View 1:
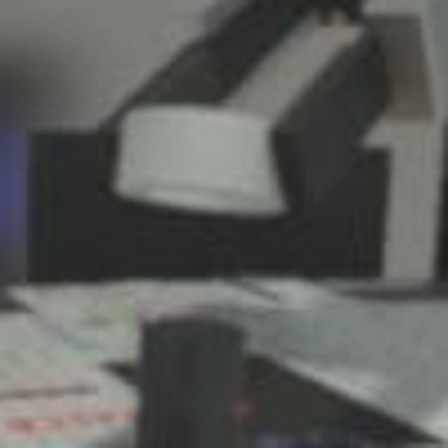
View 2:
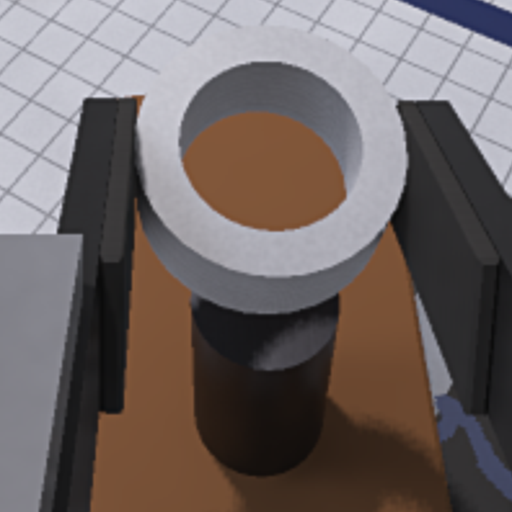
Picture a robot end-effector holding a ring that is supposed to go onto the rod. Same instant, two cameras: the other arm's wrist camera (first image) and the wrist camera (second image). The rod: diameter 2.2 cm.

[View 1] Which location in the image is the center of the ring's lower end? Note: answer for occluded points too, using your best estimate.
[200, 198]
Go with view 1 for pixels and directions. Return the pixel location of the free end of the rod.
[192, 328]
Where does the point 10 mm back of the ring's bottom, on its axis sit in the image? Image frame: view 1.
[205, 149]
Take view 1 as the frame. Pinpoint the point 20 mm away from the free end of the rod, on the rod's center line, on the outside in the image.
[196, 231]
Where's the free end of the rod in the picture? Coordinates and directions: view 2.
[265, 298]
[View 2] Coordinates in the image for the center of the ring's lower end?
[261, 188]
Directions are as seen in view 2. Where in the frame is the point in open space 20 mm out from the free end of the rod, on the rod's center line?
[269, 224]
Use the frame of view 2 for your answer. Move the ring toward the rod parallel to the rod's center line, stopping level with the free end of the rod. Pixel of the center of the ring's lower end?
[256, 290]
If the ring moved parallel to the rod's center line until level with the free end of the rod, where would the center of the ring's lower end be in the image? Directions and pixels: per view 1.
[193, 329]
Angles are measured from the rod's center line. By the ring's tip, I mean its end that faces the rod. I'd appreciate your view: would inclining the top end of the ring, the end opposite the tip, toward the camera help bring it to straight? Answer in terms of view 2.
No
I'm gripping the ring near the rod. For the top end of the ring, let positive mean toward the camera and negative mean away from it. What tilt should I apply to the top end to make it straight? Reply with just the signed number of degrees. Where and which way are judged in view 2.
-11
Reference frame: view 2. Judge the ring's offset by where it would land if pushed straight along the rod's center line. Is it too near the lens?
No
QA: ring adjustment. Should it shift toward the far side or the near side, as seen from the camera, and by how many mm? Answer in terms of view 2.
Near side, 1.2 mm
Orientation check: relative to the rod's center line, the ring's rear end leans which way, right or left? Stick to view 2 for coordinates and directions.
Right
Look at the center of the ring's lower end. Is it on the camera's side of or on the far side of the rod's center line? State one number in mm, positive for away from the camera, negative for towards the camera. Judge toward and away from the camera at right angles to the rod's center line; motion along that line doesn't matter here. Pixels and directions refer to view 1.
-1.8
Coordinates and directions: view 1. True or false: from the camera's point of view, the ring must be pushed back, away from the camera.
True
